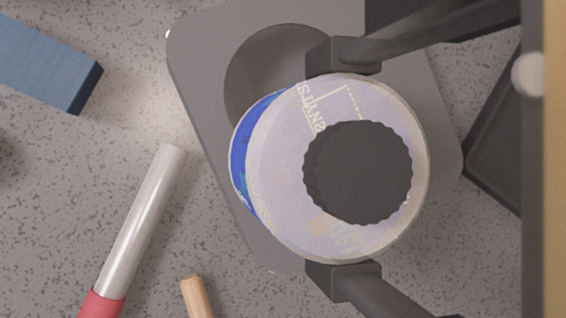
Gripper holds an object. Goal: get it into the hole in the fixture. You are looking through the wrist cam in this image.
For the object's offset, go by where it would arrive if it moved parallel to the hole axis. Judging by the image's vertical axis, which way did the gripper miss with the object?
Down

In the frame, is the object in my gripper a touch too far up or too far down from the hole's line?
down

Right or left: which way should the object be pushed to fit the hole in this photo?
It should be pushed to the right.

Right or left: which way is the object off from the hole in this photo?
It's off to the left.

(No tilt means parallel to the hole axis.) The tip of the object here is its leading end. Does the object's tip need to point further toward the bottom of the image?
Yes

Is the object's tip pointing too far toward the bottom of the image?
No
